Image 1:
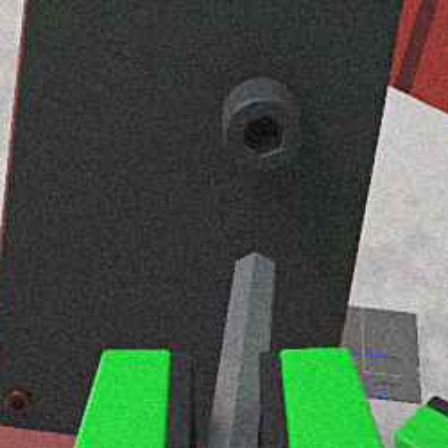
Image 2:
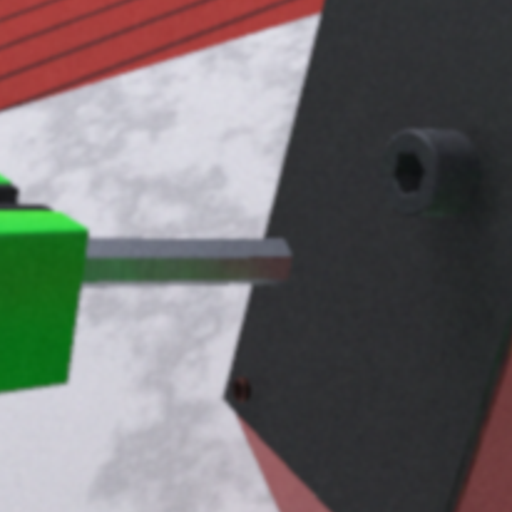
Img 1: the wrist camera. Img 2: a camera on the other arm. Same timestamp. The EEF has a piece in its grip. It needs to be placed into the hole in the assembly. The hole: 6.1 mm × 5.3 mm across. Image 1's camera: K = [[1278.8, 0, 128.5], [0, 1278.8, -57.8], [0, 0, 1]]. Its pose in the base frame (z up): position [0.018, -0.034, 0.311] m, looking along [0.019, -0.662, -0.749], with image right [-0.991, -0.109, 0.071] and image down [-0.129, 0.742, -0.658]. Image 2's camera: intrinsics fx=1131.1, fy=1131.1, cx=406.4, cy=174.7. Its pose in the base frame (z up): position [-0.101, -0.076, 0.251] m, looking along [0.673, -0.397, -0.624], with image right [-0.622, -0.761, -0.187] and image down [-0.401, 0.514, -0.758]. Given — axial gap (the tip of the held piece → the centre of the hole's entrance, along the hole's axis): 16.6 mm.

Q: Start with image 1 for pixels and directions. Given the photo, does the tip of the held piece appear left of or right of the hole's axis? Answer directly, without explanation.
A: Left
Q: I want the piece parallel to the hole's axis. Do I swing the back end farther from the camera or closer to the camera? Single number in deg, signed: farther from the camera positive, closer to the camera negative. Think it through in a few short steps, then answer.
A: If it were straight, the piece would be seen about 29° from end-on
It's seen about 28° from end-on
Its back end leans 29 - 28 = 1° closer to the camera, so its leading end points farther from the camera
Answer: 1
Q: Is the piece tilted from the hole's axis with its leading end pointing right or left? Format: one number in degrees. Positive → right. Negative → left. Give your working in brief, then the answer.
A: Leading end at (255, 270)
30 mm back along its center line: (239, 403)
If it were straight, that would be at (268, 409)
The difference has a component of 28.4 px left
At about 9.26 px/mm, that's 28.4 / 9.26 = 3.1 mm
Its back end leans asin(3.1 / 30) = 6° that way, so its leading end points right
Answer: 6
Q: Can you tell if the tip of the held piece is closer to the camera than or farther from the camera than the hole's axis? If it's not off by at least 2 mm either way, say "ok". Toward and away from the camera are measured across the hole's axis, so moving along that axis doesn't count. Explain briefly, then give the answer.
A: Image 1: leading end at (255, 270), hole at (264, 136)
Image 2: leading end at (282, 261), hole at (407, 173)
Let g be the gap along the axis, d the offset away from image 1's camera, and s the offset to the right in image 1
s ≈ -3.0 mm
In image 1 it looks 17.1 mm out along the axis: 0.4 g + 0.92 d + 0.02 s = 17.1
In image 2 it looks 15.6 mm out along the axis: 0.74 g + 0.12 d - 0.67 s = 15.6
Solving: g = 16.5 mm, d = 11.5 mm
Answer: Farther
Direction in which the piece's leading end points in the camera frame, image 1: [0.16, -0.23, 0.96]
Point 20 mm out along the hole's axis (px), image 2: (283, 173)
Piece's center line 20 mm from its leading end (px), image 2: (130, 262)
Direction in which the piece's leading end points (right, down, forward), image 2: [0.80, 0.04, 0.60]
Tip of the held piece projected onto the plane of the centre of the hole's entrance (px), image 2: (382, 254)
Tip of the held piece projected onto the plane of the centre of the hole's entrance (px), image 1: (250, 213)
